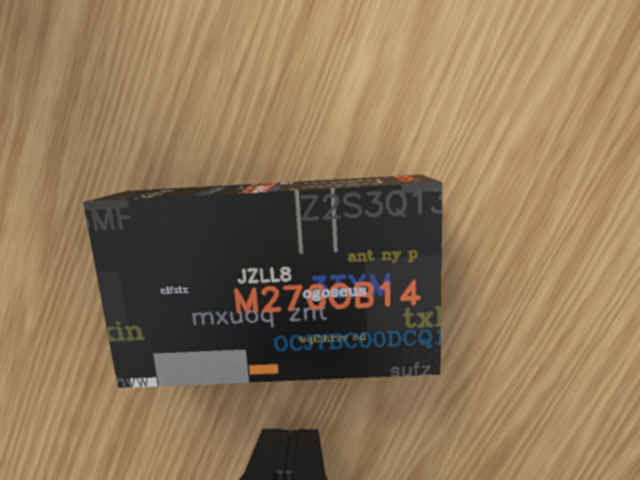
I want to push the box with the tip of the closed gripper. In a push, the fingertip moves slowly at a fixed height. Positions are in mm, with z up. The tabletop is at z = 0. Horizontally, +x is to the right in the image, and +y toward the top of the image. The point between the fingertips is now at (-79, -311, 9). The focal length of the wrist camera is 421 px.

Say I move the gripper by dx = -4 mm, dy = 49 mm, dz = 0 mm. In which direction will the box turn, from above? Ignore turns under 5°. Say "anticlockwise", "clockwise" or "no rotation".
no rotation

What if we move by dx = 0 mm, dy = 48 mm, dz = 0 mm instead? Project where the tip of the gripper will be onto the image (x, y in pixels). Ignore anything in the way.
(287, 295)
